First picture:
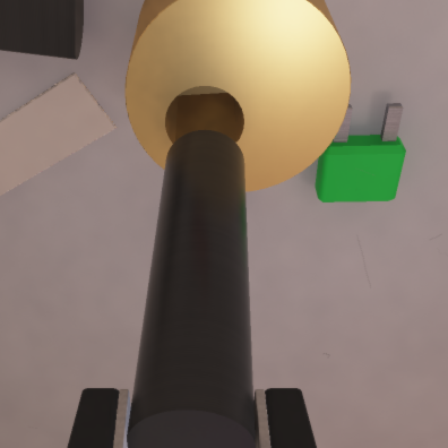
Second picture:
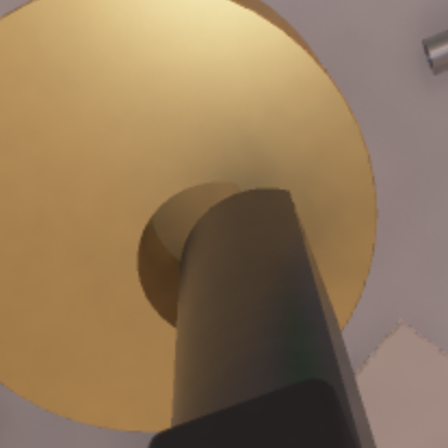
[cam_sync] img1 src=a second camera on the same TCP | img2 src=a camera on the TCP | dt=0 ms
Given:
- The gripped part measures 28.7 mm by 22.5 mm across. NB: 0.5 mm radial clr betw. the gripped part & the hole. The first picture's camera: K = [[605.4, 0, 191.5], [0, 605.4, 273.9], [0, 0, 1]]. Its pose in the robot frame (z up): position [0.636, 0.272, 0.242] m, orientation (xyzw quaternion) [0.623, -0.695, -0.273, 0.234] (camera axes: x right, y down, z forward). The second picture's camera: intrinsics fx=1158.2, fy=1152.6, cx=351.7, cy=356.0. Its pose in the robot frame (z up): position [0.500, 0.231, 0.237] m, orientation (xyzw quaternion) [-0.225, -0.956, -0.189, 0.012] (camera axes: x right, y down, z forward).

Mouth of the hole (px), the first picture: (204, 123)
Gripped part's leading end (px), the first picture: (205, 165)
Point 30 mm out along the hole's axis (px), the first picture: (204, 166)
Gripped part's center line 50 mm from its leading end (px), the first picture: (200, 254)
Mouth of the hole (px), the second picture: (221, 263)
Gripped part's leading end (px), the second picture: (267, 272)
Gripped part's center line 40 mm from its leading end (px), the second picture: (282, 366)
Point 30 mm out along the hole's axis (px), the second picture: (222, 318)
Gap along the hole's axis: 16 mm
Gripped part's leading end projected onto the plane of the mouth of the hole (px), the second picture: (263, 246)
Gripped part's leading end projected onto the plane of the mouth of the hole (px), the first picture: (205, 142)
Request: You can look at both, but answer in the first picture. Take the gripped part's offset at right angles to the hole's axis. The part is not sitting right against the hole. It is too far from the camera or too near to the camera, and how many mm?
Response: Too far from the camera, by 8 mm.
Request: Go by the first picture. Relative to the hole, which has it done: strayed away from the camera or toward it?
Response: away
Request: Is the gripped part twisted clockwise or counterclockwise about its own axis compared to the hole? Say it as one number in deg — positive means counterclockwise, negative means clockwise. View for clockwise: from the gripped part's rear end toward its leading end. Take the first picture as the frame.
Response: -4
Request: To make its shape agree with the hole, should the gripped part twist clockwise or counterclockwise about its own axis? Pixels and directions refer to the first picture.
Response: Counterclockwise
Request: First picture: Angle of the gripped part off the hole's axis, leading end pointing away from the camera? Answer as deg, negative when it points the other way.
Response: 0
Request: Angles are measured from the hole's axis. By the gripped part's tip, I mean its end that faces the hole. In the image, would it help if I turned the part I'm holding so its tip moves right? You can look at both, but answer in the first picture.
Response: No
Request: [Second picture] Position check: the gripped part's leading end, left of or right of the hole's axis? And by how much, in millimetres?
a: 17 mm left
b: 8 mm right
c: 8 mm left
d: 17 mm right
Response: b
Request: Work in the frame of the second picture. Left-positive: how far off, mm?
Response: -8 mm
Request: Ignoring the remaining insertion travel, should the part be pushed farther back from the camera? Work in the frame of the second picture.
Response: Yes.
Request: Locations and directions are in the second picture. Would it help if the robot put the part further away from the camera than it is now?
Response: Yes
